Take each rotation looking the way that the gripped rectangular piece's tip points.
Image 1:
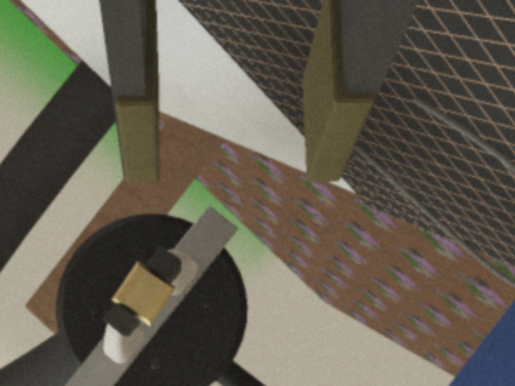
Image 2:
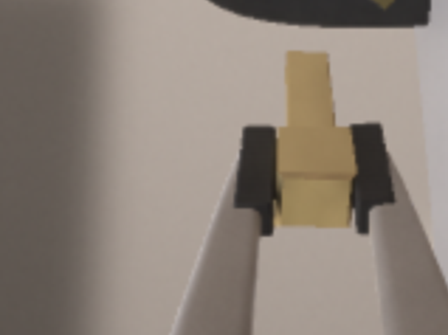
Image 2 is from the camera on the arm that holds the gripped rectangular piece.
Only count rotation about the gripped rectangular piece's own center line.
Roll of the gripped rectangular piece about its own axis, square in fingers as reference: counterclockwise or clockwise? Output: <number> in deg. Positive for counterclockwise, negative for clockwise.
-4
